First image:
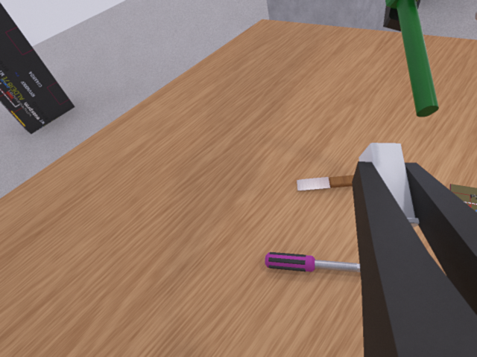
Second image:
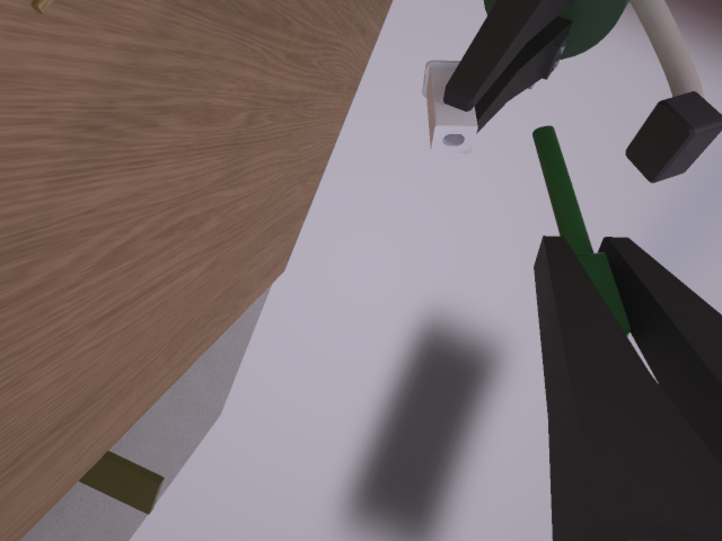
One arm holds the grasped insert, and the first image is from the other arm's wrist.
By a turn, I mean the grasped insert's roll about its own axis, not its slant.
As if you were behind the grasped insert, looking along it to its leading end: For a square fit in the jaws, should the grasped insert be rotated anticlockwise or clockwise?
Clockwise
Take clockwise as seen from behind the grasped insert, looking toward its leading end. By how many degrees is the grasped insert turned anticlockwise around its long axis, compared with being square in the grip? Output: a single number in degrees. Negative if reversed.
17
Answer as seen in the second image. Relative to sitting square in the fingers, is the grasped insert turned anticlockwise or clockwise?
Anticlockwise
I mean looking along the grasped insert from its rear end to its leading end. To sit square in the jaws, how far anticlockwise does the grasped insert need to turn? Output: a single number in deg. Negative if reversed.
-17
